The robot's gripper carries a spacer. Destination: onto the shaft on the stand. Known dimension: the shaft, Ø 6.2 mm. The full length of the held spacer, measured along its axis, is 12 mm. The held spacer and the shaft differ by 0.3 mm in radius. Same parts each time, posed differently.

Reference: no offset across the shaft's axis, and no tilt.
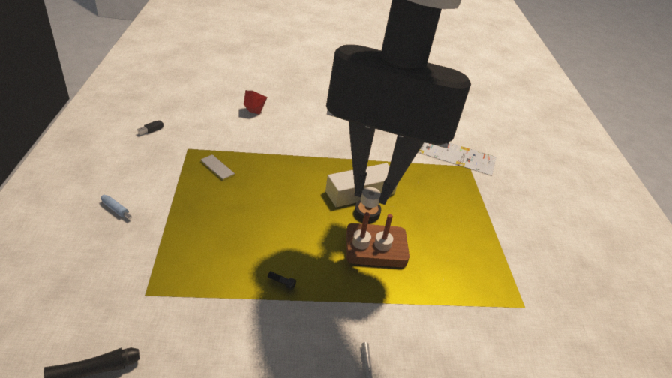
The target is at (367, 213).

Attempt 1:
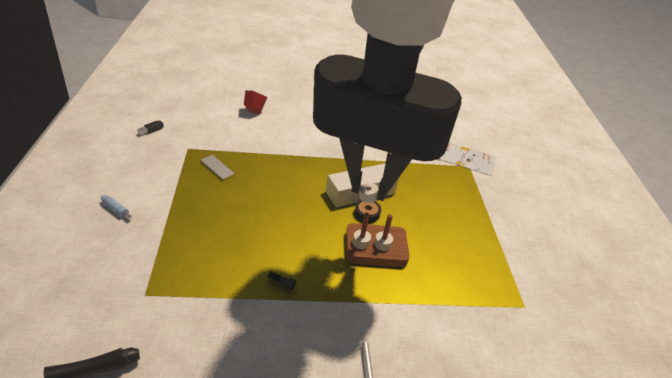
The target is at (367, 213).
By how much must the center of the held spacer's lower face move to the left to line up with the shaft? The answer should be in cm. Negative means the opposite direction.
-0.19
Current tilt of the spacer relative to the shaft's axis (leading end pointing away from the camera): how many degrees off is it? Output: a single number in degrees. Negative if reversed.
0
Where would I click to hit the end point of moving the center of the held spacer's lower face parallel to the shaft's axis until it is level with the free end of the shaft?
(365, 212)
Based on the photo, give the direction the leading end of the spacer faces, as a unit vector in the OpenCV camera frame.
[0.07, 0.78, 0.62]

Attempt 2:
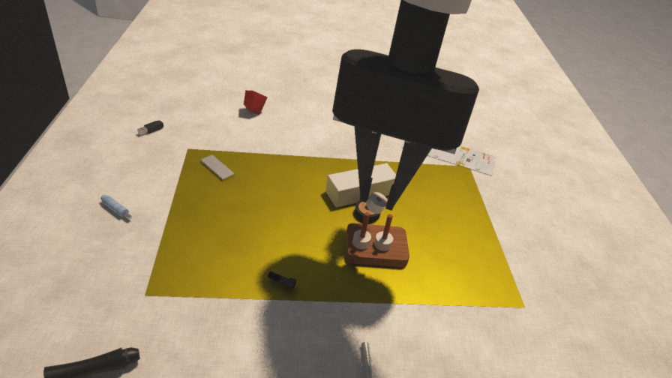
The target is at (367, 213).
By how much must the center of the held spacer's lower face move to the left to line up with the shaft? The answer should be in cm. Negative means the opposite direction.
0.58
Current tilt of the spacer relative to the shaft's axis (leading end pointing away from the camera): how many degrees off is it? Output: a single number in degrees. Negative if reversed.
2
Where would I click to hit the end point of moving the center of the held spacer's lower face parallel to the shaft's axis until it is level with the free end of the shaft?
(371, 218)
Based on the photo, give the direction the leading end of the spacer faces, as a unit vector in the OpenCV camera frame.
[-0.39, 0.64, 0.66]

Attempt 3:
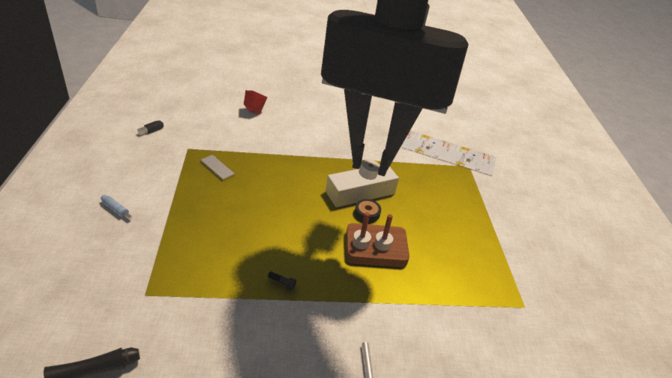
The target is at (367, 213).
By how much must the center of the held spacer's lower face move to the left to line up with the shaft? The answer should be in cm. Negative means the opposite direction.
-0.85
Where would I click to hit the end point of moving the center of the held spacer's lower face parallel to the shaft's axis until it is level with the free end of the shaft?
(360, 207)
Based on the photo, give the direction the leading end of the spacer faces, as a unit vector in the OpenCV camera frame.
[-0.24, 0.73, 0.63]

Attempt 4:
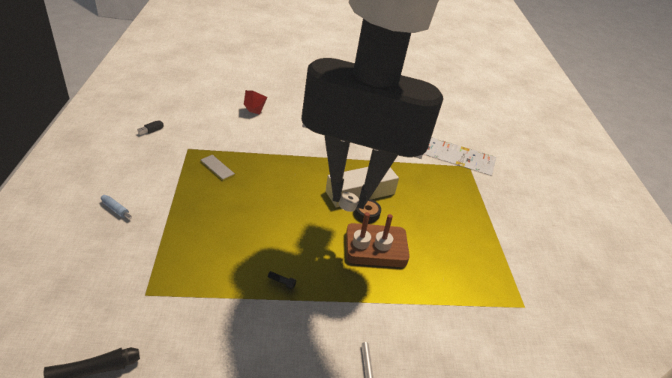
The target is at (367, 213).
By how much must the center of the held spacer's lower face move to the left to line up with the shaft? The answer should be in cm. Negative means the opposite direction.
-2.45
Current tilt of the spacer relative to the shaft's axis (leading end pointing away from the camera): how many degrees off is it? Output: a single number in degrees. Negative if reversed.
-10
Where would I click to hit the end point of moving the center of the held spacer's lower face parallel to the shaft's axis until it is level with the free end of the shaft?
(346, 207)
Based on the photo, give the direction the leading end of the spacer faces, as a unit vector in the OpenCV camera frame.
[-0.35, 0.79, 0.51]

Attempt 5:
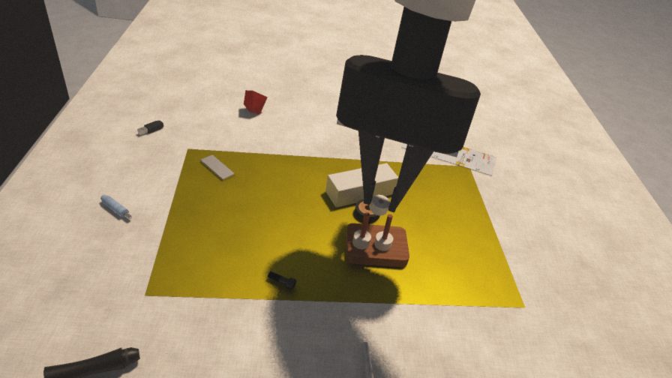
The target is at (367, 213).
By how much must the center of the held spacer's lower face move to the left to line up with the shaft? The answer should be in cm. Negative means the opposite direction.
1.10
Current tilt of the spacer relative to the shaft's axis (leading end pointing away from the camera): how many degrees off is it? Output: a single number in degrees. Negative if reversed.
3
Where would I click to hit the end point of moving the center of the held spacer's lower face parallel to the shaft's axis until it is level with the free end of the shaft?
(376, 215)
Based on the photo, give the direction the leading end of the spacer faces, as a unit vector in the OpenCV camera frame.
[-0.20, 0.70, 0.69]

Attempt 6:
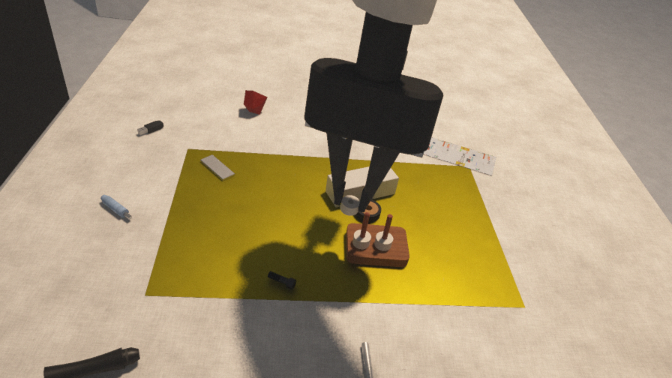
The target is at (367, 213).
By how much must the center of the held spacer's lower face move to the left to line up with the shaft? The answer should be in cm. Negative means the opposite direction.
-2.12
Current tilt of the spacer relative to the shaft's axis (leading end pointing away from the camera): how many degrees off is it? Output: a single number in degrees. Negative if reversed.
3
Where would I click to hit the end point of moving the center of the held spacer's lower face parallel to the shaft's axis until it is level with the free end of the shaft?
(349, 209)
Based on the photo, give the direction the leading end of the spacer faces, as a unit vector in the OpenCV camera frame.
[-0.15, 0.71, 0.69]

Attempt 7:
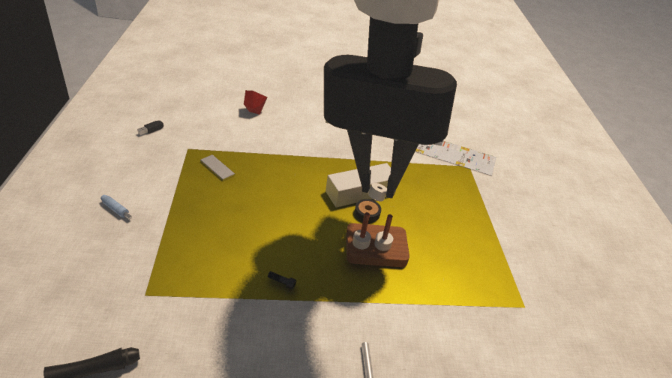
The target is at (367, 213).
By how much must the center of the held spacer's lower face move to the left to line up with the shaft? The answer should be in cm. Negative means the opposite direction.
0.53
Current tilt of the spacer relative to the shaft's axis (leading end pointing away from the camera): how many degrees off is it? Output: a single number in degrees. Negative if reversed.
-15
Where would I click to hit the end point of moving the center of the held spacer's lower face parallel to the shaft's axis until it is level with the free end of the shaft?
(375, 198)
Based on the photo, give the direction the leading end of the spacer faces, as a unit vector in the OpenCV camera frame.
[-0.35, 0.82, 0.44]
